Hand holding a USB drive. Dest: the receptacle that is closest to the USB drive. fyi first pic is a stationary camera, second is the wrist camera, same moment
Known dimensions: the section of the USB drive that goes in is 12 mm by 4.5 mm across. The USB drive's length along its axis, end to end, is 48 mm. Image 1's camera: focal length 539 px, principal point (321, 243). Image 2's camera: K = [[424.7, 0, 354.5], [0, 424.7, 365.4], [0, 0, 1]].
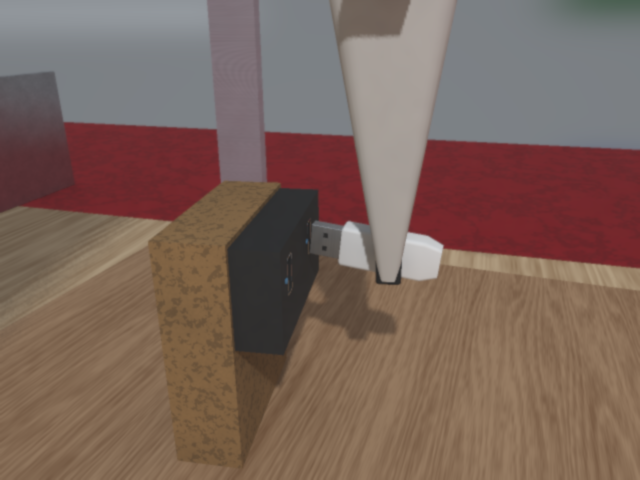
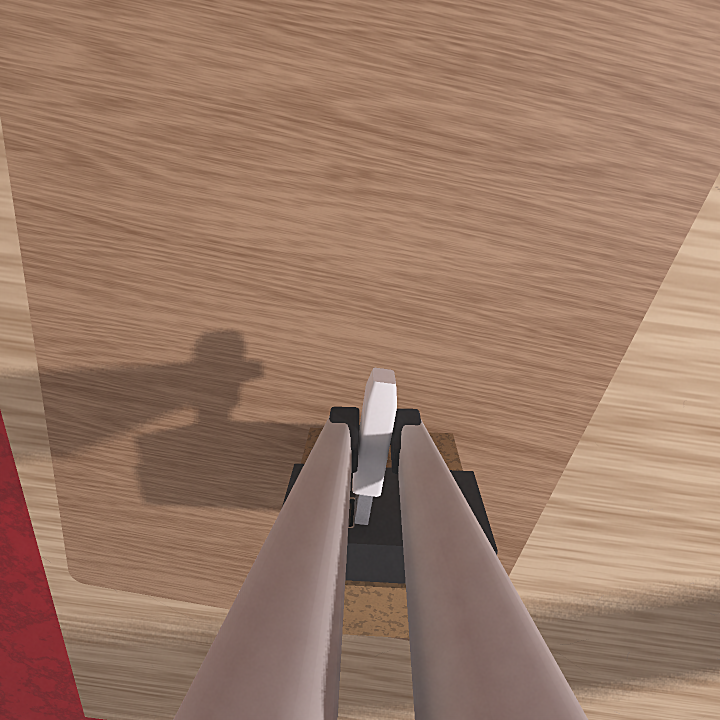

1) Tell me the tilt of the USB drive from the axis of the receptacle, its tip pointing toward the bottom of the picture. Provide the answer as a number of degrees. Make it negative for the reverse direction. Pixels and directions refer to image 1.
-8
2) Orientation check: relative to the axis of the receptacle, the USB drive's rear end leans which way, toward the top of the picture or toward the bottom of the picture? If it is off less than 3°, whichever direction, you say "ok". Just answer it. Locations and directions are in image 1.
down
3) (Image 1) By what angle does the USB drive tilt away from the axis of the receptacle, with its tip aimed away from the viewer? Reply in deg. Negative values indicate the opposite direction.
4
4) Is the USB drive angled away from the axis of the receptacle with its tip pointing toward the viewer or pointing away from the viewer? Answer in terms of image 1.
away
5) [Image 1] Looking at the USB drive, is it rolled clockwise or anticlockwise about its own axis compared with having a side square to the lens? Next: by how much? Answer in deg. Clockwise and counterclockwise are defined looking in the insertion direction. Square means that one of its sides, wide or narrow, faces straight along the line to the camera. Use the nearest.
anticlockwise, 24°
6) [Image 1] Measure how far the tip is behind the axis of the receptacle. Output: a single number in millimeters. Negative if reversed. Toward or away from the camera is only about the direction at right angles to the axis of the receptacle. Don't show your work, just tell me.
-5.3
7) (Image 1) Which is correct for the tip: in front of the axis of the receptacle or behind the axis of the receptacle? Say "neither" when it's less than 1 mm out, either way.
in front
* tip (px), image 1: (312, 236)
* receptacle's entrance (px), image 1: (309, 236)
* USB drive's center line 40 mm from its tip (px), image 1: (417, 257)
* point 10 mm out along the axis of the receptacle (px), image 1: (334, 238)
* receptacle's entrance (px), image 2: (346, 511)
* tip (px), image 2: (361, 512)
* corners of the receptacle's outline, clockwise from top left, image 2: (340, 497), (354, 498), (352, 527), (336, 526)
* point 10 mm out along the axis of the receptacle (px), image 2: (346, 488)
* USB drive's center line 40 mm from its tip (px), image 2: (379, 401)
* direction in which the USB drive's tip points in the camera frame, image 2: [-0.13, 0.93, 0.34]
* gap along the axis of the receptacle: 2.1 mm
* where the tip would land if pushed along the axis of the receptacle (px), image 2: (361, 517)
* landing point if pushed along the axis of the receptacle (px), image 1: (306, 236)
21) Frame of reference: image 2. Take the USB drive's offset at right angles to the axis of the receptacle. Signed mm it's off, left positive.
-4.9 mm
